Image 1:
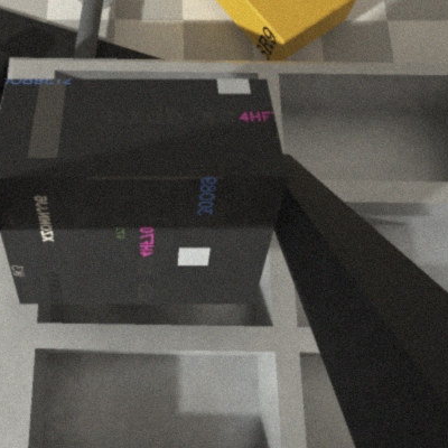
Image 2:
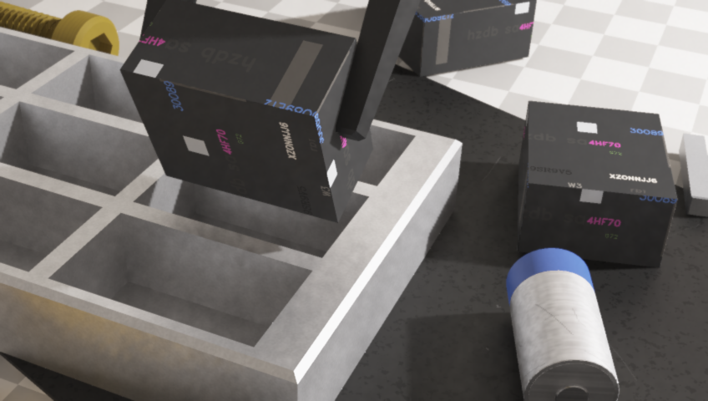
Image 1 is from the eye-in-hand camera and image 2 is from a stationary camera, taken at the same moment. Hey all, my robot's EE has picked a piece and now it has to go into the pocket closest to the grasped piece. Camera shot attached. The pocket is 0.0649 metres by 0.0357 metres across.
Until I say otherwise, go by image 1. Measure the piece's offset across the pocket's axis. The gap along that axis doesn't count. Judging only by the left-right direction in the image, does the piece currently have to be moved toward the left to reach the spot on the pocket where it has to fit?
No
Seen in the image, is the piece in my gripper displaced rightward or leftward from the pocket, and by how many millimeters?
Leftward, 5.2 mm
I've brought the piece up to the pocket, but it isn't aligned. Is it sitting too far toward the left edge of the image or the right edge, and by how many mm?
The left edge, 5.2 mm
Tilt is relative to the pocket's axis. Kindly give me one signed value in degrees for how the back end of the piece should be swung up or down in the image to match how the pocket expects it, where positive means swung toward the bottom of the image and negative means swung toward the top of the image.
+22°
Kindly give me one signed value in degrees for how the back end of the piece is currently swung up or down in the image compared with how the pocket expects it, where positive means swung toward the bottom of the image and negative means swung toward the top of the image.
-22°
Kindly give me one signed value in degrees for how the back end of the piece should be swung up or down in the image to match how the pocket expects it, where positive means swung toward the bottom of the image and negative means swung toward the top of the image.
+22°
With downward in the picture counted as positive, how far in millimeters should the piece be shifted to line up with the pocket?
-1.5 mm
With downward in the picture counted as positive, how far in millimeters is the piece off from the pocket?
+1.5 mm
